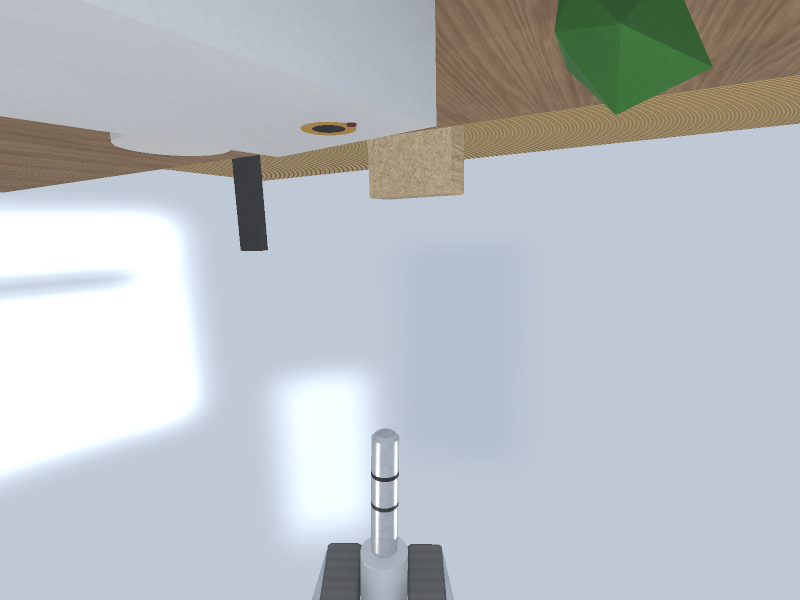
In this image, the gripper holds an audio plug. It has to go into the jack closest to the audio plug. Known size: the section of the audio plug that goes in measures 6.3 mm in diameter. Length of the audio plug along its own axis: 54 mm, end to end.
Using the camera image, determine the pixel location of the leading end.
(385, 433)
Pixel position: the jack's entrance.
(328, 128)
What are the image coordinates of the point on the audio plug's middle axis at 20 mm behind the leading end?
(384, 512)
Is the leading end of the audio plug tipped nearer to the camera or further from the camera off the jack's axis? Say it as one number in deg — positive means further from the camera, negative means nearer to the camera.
0.5
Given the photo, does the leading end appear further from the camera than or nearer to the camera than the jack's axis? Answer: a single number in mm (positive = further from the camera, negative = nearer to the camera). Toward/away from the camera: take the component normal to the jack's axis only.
-4
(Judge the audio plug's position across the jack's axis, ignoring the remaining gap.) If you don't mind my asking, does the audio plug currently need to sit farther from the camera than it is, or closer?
farther
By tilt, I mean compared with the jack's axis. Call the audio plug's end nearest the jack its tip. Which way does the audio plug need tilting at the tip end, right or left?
Left
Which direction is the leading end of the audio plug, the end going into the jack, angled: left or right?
right
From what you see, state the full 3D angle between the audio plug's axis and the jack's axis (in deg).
2.5
